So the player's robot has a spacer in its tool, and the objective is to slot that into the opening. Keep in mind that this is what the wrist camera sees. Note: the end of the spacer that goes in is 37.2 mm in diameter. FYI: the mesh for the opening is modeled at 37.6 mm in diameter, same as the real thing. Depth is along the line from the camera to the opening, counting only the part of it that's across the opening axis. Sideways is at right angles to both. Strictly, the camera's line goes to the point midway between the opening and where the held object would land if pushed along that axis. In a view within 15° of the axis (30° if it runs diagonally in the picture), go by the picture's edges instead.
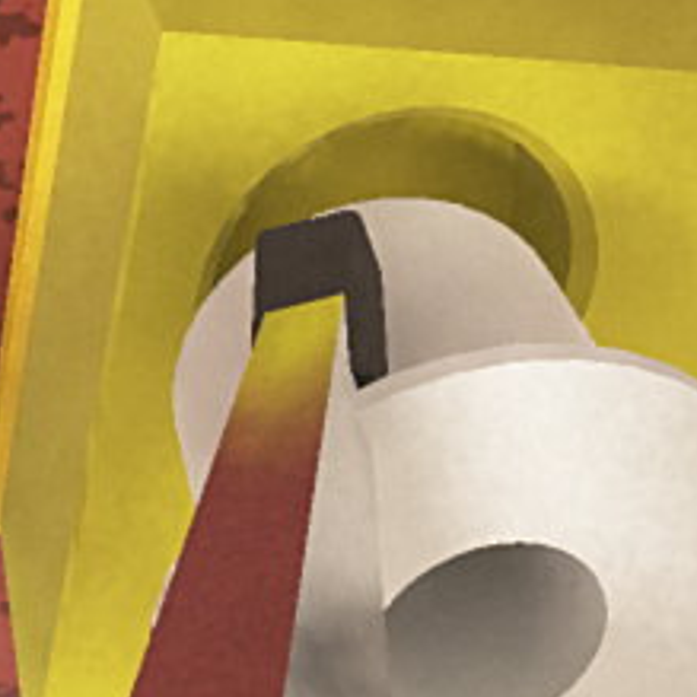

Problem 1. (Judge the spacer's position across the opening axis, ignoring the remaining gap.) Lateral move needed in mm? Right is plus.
5.8 mm

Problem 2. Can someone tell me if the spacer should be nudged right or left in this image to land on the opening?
It should be nudged right.

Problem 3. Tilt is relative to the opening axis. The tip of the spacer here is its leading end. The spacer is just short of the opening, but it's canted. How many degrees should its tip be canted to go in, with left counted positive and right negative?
+1.8°

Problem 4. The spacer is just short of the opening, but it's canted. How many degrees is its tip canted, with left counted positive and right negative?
-1.8°
